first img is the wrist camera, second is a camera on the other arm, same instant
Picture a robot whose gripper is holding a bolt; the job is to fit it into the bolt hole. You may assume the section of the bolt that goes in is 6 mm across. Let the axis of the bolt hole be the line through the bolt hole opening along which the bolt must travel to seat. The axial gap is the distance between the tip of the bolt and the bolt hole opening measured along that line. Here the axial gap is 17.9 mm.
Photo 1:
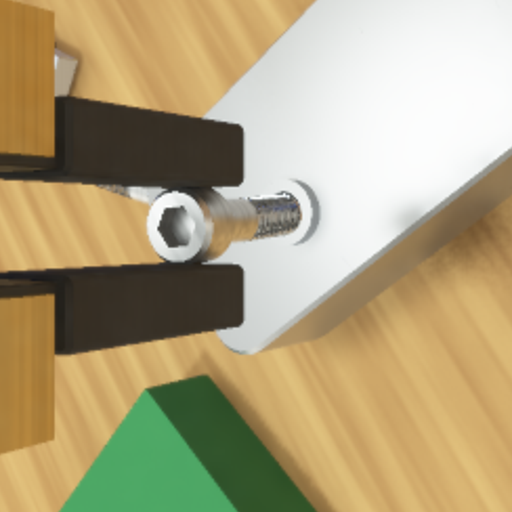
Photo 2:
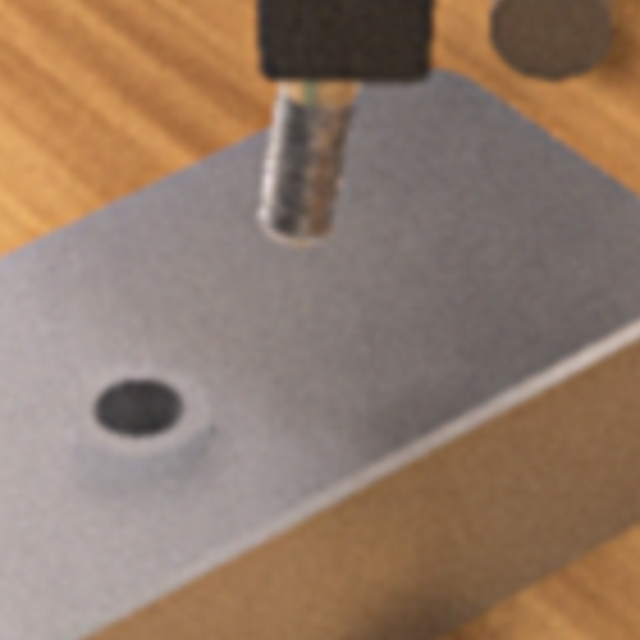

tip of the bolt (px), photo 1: (284, 215)
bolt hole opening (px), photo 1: (283, 212)
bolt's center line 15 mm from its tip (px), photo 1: (232, 220)
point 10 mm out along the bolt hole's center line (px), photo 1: (247, 213)
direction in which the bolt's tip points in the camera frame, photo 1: [0.48, -0.06, 0.87]
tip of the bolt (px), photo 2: (296, 221)
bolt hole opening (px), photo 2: (138, 407)
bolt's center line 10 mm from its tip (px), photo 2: (313, 118)
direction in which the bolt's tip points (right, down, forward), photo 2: [-0.13, 0.79, 0.61]
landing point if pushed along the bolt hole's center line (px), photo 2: (300, 401)
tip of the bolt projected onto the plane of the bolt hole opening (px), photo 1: (348, 213)

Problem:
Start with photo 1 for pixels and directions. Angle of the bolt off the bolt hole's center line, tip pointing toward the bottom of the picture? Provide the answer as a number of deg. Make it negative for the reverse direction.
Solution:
-2.2

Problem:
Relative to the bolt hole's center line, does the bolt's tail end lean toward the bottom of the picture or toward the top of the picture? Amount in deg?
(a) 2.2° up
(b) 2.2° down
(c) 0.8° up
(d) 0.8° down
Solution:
b

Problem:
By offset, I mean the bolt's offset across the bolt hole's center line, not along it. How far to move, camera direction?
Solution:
13 mm away from the camera.

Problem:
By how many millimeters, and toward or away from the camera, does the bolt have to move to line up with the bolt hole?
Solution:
13 mm away from the camera.

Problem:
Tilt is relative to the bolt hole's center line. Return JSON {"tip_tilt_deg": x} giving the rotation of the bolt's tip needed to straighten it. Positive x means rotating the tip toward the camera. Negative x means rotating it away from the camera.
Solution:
{"tip_tilt_deg": 8.2}

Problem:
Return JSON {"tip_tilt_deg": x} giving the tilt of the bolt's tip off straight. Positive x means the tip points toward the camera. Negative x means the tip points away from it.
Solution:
{"tip_tilt_deg": -8.2}
